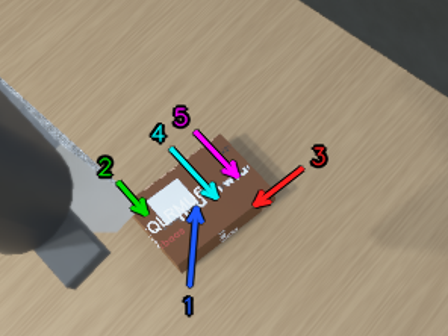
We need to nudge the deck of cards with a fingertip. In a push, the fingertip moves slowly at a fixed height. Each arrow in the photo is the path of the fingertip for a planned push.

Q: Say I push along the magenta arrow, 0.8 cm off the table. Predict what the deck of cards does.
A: It slides, and turns clockwise by about 30° (seen from above).
